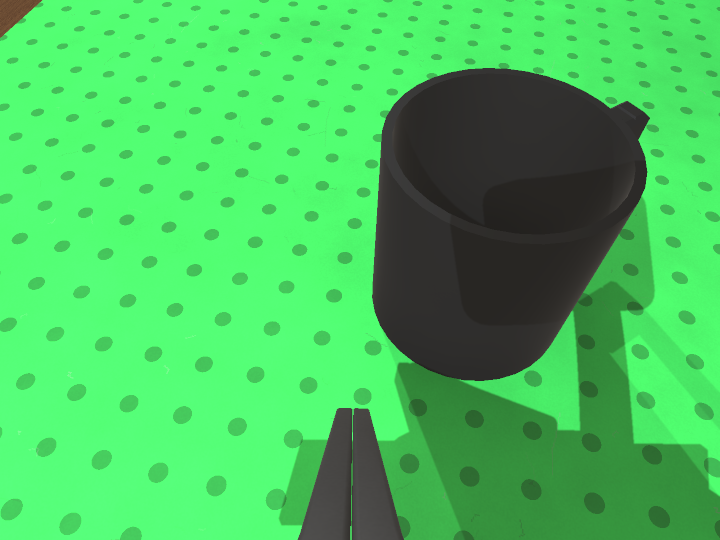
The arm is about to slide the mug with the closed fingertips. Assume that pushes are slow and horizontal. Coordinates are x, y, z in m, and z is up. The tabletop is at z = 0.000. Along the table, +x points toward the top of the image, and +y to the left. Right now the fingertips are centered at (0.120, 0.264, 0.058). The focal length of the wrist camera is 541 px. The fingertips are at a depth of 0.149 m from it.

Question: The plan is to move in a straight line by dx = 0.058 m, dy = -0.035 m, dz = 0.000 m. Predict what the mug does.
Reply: It slides along with almost no turn.
